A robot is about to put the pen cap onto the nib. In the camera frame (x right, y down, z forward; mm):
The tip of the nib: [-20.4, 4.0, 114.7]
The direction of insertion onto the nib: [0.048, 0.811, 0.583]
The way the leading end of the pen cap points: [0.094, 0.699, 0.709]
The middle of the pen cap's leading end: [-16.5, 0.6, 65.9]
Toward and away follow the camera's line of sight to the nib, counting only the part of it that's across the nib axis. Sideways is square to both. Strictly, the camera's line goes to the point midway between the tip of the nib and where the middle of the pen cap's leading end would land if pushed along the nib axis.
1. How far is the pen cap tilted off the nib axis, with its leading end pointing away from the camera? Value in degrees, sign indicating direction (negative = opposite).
9

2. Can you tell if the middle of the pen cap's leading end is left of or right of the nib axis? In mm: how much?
left, 5.4 mm

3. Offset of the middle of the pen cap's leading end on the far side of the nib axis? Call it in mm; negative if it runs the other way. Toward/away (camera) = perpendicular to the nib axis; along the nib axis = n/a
-37.6

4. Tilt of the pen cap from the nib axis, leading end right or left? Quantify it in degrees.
right, 5 degrees
